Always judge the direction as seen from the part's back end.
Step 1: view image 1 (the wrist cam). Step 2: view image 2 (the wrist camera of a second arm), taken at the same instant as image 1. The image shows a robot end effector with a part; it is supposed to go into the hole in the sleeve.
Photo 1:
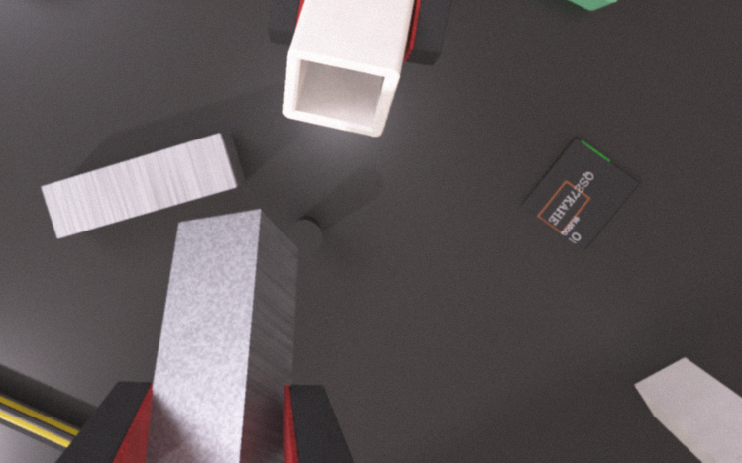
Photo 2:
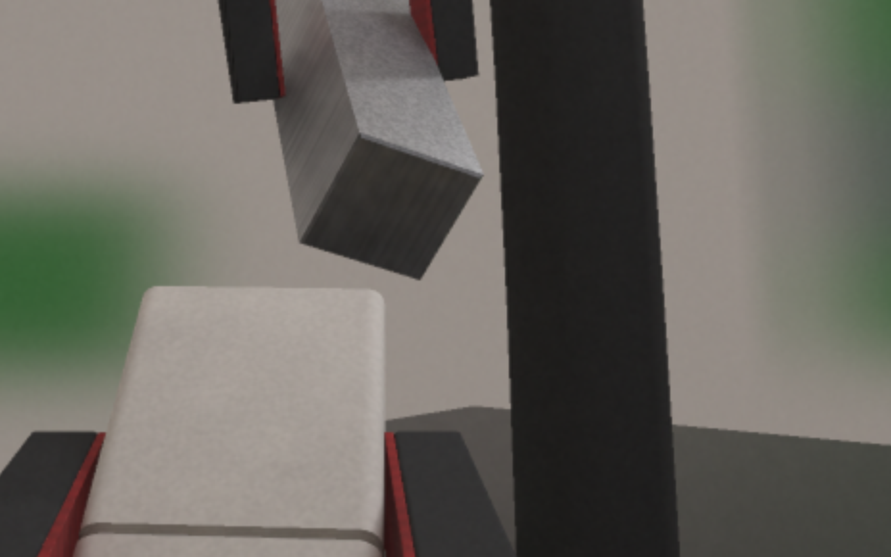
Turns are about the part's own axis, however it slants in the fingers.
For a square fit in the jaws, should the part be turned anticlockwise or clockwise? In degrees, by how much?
Clockwise, 26 degrees
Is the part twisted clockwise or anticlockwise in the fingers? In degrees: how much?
Anticlockwise, 26 degrees
